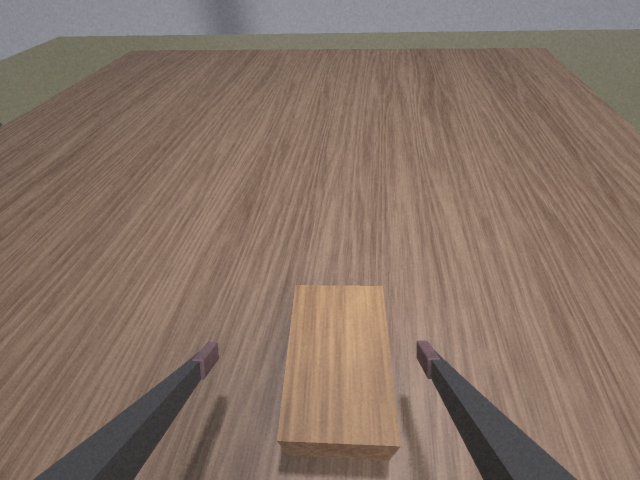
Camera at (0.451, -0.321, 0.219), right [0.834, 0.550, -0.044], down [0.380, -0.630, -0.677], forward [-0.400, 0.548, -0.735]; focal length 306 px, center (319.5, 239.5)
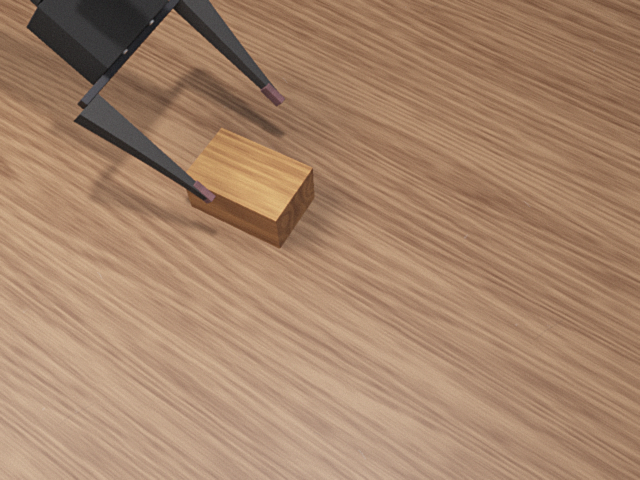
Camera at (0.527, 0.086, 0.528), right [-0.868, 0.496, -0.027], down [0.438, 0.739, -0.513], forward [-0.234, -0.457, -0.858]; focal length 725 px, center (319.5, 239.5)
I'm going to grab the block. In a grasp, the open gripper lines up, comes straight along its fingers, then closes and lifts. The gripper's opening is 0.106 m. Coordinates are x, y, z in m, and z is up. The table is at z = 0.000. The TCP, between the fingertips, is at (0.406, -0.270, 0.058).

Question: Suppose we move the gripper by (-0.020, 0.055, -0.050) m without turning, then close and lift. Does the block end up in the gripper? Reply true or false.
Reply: true
